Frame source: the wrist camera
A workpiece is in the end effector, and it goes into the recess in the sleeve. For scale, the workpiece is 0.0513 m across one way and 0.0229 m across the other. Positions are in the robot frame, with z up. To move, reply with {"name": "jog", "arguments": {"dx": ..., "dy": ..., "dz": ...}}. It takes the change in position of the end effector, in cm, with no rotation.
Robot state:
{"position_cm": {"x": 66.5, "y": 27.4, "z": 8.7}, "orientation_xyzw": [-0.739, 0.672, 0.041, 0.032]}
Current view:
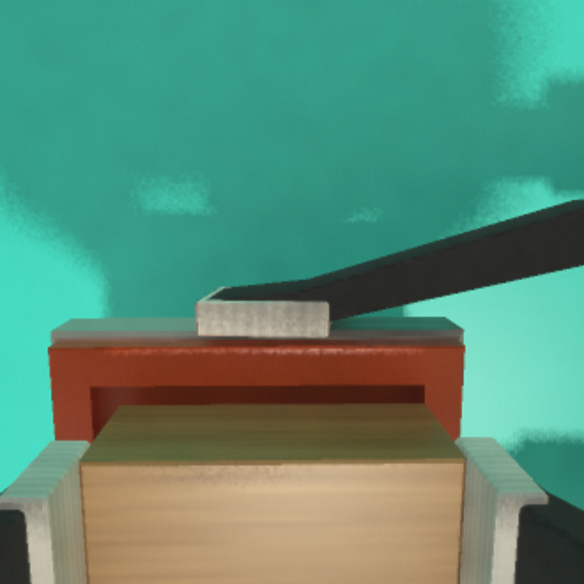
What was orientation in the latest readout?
[-0.739, 0.672, 0.041, 0.032]
